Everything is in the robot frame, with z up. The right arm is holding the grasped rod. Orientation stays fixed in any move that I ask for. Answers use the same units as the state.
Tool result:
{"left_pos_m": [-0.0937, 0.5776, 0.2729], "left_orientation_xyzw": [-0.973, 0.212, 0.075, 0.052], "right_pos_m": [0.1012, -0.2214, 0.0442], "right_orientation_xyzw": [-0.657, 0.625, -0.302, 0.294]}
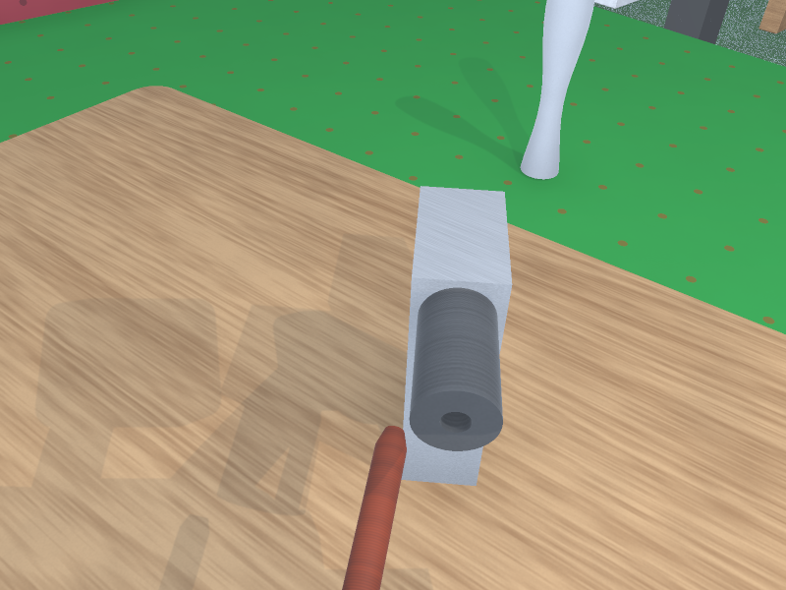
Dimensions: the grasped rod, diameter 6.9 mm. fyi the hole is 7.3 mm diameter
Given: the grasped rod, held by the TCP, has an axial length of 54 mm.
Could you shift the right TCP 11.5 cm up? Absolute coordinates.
[0.1012, -0.2214, 0.1592]
